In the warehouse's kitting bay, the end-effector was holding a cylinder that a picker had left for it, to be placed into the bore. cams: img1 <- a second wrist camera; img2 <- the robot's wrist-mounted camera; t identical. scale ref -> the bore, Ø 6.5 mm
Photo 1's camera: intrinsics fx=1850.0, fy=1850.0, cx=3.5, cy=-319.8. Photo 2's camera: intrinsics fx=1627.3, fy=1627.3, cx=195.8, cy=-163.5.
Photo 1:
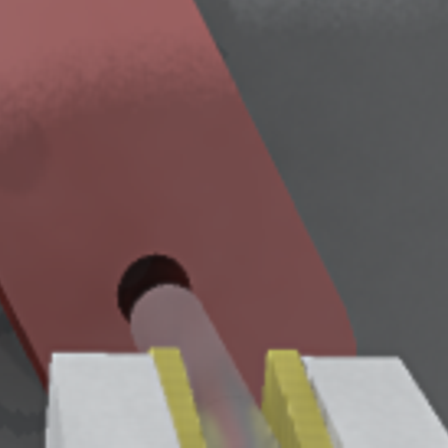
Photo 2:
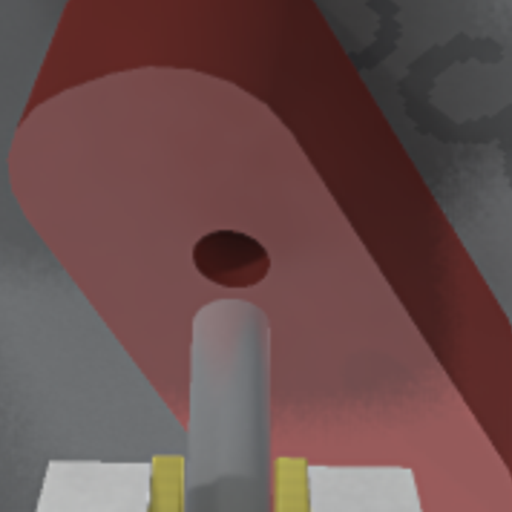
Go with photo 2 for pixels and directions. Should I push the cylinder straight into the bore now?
No. Swing the cylinder's back end 8 degrees to the left, pivoting on its tip. Move the cylinder 1.0 mm to the left. Then guide it straight in.
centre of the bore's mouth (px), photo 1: (154, 292)
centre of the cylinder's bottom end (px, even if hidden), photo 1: (167, 321)
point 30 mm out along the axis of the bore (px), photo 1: (283, 432)
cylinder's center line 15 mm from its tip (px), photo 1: (201, 391)
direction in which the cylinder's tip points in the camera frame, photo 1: [-0.08, 0.01, 1.00]
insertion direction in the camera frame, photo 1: [-0.22, 0.01, 0.98]
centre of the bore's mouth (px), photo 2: (231, 259)
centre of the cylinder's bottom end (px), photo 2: (231, 322)
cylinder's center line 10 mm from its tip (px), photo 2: (230, 425)
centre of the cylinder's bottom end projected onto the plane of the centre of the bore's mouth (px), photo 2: (243, 260)
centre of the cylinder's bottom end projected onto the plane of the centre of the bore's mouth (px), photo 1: (142, 294)
